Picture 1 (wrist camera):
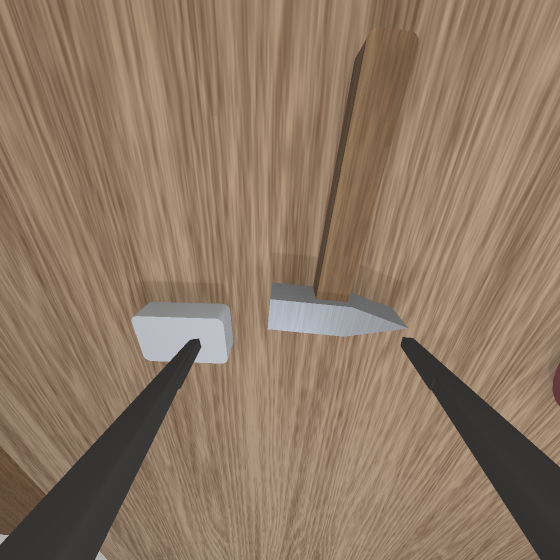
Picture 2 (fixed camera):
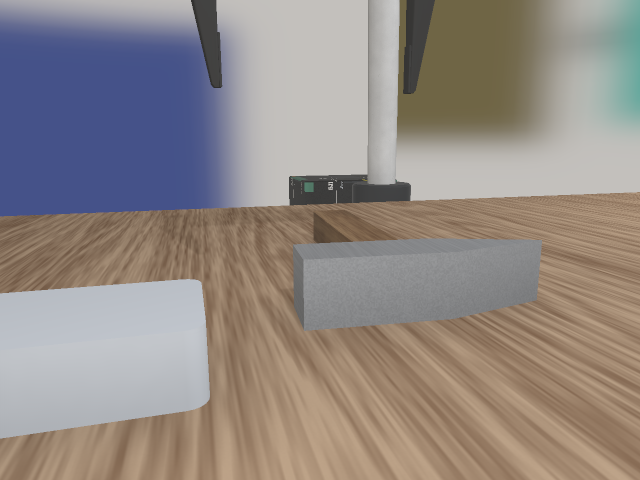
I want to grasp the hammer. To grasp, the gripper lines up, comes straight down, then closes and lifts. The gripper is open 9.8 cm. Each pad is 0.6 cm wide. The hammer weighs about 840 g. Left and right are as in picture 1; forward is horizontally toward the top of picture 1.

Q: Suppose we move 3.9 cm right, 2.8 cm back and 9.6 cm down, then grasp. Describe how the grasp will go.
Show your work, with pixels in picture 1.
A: Open fingertips: (282, 296) and (387, 294)
Their height above the table: 1.1 cm
Way in: a finger hits the hammer at (281, 306).
Answer: A finger hits the hammer on the way in.

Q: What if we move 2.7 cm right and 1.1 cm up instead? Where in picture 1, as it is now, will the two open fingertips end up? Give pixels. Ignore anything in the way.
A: (251, 361) and (479, 361)

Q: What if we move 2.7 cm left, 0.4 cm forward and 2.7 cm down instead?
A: (170, 305) and (334, 303)
